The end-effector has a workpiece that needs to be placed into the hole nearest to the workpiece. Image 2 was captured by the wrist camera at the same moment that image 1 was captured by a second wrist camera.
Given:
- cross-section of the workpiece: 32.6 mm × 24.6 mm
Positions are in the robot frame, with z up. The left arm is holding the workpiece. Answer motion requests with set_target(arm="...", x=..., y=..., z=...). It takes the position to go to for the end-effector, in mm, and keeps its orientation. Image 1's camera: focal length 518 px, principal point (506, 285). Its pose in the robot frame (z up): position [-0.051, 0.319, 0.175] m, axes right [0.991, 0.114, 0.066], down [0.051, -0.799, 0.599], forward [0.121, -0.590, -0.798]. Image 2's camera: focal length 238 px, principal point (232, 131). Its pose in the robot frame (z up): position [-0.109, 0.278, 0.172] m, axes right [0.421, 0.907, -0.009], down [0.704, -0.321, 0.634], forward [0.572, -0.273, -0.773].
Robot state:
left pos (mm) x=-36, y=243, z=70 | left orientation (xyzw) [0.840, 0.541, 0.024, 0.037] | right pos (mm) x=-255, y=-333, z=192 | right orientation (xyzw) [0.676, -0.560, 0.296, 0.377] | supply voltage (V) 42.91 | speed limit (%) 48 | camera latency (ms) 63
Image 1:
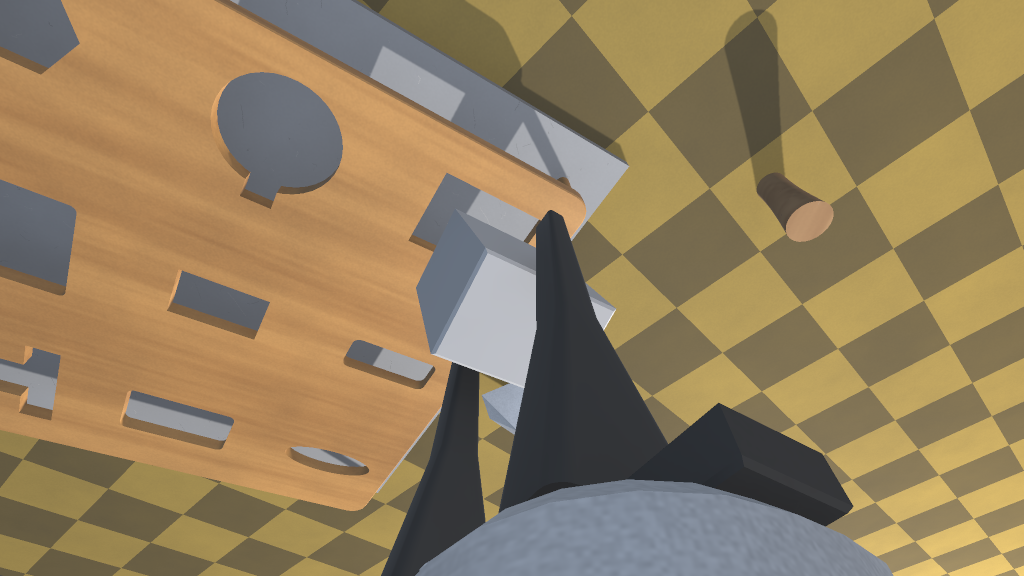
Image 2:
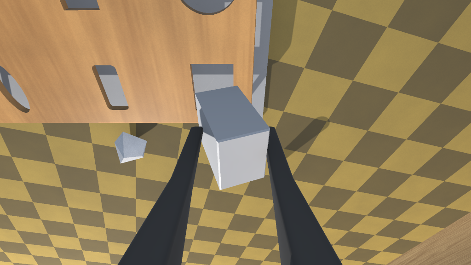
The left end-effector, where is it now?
x=-36, y=243, z=70
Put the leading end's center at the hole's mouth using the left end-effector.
set_target(arm="left", x=-38, y=239, z=41)
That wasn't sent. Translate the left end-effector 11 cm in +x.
set_target(arm="left", x=74, y=243, z=70)
